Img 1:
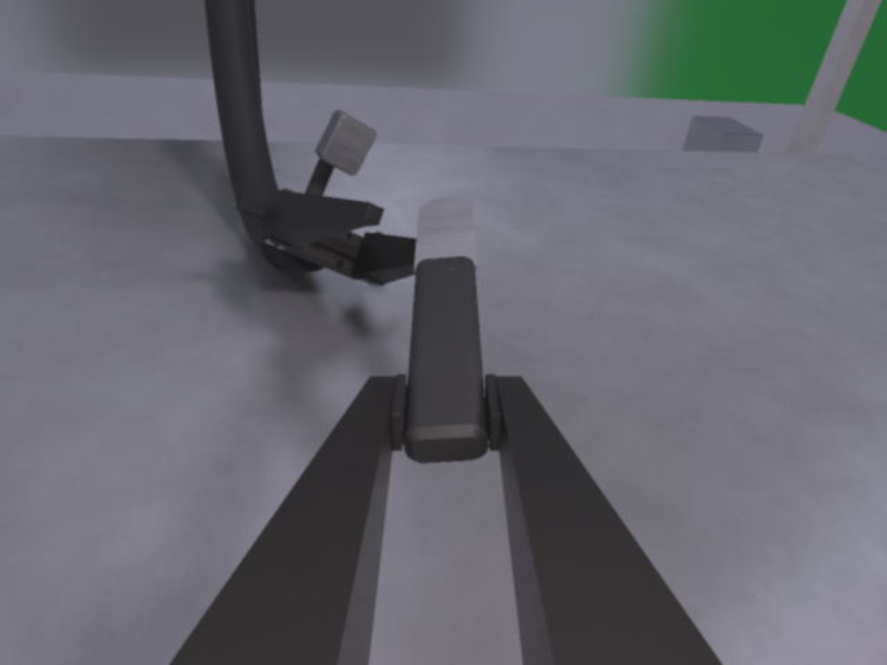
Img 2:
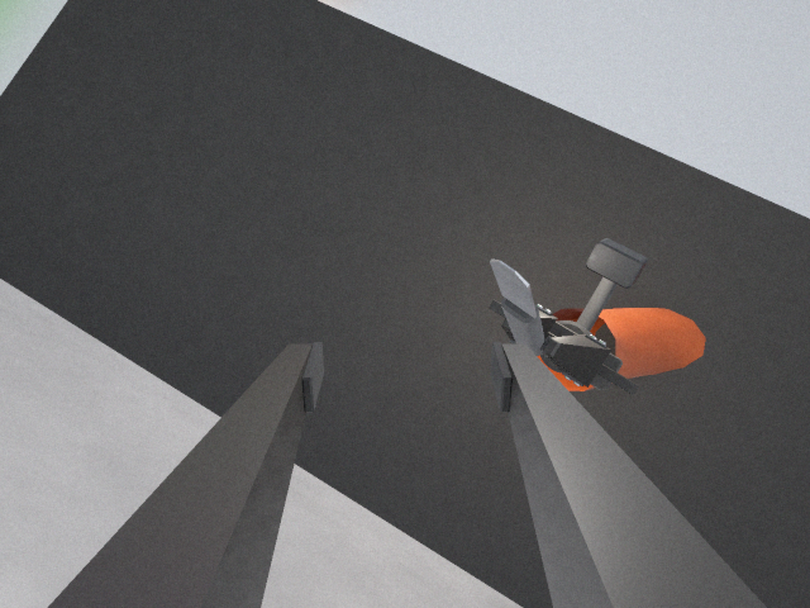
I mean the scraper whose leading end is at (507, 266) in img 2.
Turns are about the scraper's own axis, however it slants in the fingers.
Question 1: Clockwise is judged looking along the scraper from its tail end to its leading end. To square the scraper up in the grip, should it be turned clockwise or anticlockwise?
Clockwise

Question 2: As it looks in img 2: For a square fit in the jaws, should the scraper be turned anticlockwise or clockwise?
Anticlockwise
